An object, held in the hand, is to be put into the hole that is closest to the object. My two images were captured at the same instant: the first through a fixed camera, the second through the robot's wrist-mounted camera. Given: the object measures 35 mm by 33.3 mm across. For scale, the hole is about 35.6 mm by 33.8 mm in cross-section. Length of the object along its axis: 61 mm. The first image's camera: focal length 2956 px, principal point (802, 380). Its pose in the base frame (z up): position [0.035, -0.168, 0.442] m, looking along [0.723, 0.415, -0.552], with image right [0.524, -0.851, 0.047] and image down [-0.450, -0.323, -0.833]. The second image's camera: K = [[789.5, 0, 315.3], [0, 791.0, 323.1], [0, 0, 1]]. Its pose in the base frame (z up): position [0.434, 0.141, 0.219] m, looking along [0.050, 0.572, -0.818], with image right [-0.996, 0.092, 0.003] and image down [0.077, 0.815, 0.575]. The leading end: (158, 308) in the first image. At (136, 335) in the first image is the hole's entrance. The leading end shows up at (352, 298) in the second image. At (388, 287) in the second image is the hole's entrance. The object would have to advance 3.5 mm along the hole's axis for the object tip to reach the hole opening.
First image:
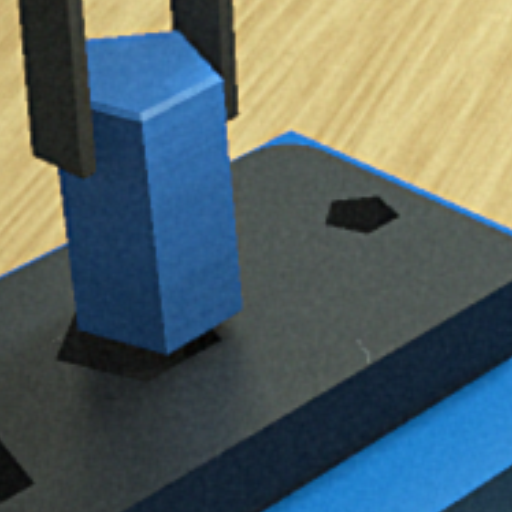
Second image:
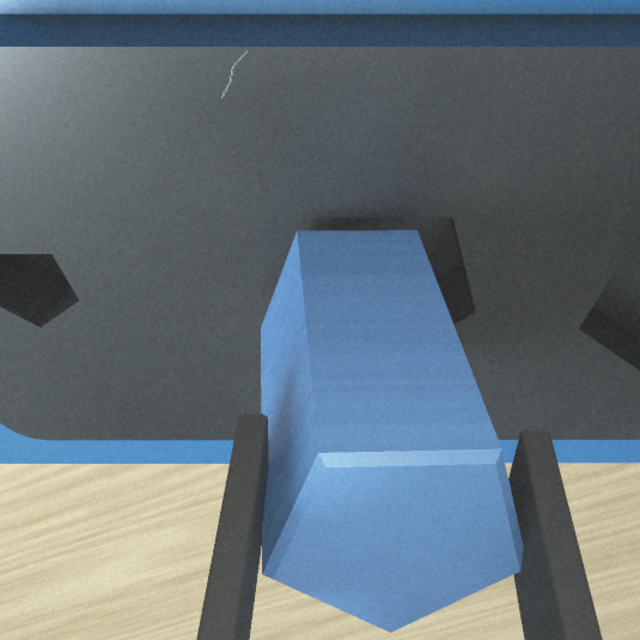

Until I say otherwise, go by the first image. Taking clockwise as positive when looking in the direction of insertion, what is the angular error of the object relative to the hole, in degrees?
2°
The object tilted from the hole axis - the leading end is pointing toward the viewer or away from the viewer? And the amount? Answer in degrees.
4° away
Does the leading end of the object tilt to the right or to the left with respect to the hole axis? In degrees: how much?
1° right
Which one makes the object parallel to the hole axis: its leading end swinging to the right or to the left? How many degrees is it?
1° left
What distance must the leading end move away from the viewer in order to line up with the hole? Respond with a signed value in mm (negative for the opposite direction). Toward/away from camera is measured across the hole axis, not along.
-4.7
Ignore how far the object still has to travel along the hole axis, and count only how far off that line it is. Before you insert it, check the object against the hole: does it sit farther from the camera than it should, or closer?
Farther
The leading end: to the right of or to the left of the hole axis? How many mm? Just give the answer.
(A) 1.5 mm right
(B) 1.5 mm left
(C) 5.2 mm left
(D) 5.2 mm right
D
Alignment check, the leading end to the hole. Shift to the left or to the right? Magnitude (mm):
5.2 mm left
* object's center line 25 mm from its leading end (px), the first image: (148, 213)
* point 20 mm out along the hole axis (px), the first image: (129, 256)
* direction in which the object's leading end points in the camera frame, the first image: [-0.05, 0.79, 0.61]
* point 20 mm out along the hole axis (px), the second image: (397, 349)
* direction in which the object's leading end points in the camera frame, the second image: [-0.06, -0.54, 0.84]
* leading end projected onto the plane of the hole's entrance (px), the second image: (351, 288)
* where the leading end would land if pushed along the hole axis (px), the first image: (160, 322)
